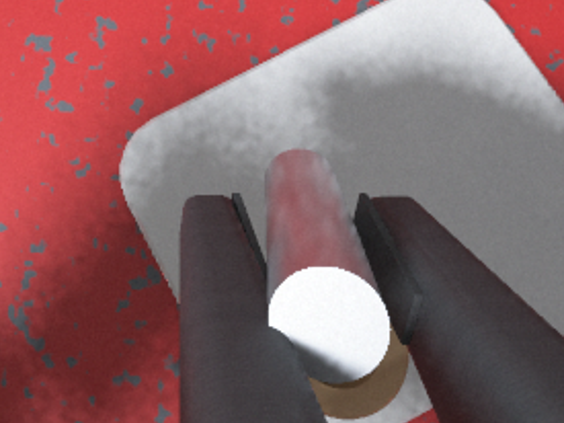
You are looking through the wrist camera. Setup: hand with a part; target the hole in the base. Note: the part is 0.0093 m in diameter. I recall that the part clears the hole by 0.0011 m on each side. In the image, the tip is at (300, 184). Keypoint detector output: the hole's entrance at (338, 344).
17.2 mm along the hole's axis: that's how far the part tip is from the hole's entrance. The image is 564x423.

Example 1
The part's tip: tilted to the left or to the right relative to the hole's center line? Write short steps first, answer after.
Tip at (300, 184)
30 mm back along its center line: (314, 256)
If it were straight, that would be at (360, 146)
The difference has a component of 53.3 px to the left
At about 10.3 px/mm, that's 53.3 / 10.3 = 5.2 mm
Its tail end leans asin(5.2 / 30) = 10° that way, so its tip points to the right
So: right
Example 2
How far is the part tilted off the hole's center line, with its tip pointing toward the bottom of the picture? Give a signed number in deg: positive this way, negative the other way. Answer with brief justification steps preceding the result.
Tip at (300, 184)
30 mm back along its center line: (314, 256)
If it were straight, that would be at (360, 146)
The difference has a component of 107.3 px toward the bottom of the picture
At about 10.43 px/mm, that's 107.3 / 10.43 = 10.3 mm
Its tail end leans asin(10.3 / 30) = 20° that way, so its tip points toward the top of the picture
So: -20
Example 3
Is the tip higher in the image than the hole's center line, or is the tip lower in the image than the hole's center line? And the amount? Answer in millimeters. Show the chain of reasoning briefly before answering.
Tip at (300, 184), hole at (338, 344)
Gap along the axis ≈ 17.2 mm
Pushed straight in, it lands at (277, 198)
Its miss has a component of 146.4 px toward the top of the picture
Scale that way ≈ 7.39 px/mm
Offset = 146.4 / 7.39 = 19.8 mm
So: 19.8 mm higher
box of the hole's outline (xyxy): [296, 300, 381, 389]
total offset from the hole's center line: 20.8 mm
